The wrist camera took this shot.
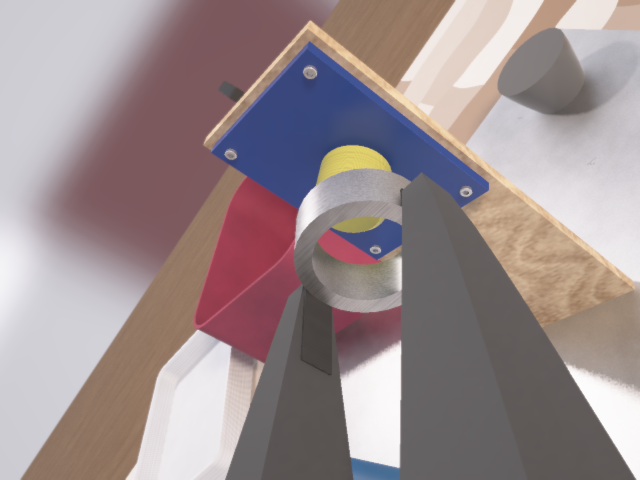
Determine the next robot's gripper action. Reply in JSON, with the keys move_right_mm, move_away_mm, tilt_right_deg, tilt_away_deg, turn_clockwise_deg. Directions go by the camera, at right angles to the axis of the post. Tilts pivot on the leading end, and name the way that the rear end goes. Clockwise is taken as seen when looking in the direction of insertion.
{"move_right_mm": -5.6, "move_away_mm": 7.3, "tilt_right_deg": -7, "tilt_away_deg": 12, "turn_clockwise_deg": 0}

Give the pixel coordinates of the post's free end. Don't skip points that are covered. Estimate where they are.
[348, 211]

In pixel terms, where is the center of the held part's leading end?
[364, 225]

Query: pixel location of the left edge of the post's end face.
[317, 206]

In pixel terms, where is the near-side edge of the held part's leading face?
[372, 168]

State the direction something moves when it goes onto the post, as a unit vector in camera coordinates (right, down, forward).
[0.16, -0.76, 0.63]

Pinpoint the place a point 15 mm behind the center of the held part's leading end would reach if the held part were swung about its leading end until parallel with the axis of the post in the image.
[358, 264]
